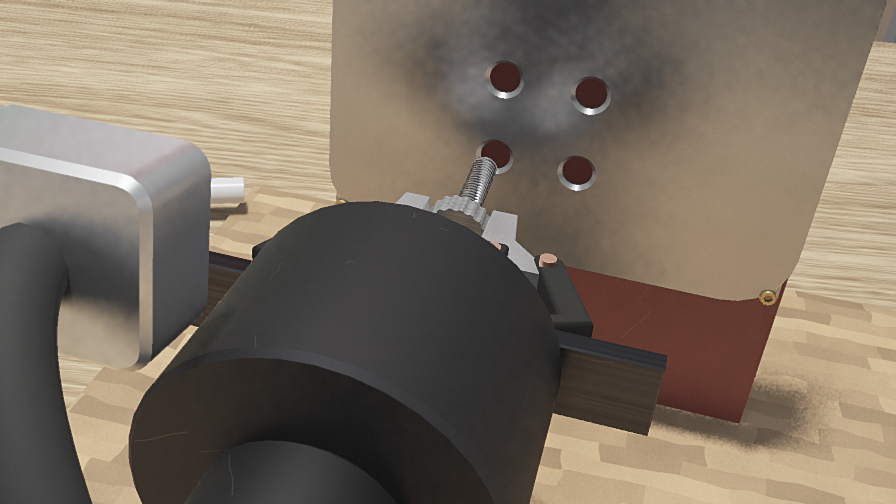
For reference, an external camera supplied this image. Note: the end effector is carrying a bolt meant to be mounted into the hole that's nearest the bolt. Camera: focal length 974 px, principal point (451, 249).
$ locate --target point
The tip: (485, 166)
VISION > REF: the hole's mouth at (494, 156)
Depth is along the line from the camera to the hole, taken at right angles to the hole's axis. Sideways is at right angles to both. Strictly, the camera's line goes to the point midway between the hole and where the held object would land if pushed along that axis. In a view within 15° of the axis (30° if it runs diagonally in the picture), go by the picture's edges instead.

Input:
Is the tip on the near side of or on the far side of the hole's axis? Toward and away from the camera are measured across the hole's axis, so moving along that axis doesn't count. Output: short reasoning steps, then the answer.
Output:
Tip at (485, 166), hole at (494, 156)
Gap along the axis ≈ 3.7 mm
Pushed straight in, it lands at (488, 161)
Its miss has a component of 7.3 px to the far side
Scale that way ≈ 2.77 px/mm
Offset = 7.3 / 2.77 = 2.6 mm
Final answer: Far side
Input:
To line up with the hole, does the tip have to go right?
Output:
Yes
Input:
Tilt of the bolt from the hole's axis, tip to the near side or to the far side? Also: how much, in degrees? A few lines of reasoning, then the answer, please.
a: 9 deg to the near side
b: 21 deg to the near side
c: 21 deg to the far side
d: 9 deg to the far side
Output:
If it were straight, the bolt would be seen about 29° from end-on
It's seen about 38° from end-on
Its rear end leans 38 - 29 = 9° to the far side, so its tip points to the near side
Final answer: a
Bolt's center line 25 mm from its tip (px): (464, 214)
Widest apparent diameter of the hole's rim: 30 px
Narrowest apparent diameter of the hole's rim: 26 px
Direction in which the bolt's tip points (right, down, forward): [0.28, -0.63, 0.73]
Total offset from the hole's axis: 2.9 mm
